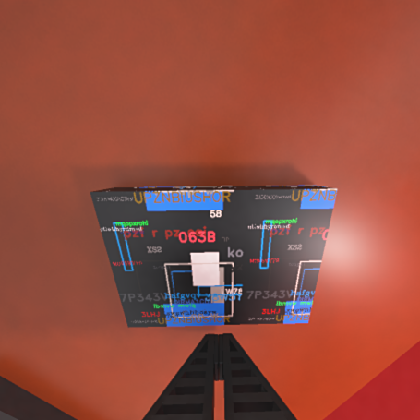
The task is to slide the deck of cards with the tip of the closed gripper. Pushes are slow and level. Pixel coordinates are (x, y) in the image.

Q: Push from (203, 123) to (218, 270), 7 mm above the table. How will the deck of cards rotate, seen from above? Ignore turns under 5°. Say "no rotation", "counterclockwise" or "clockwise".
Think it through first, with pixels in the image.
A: In the image, it goes mostly down.
The center of mass is at (217, 259).
The push's line passes through the center of mass.
Pushing down, through the center of mass, slides it with almost no turn.
Answer: no rotation
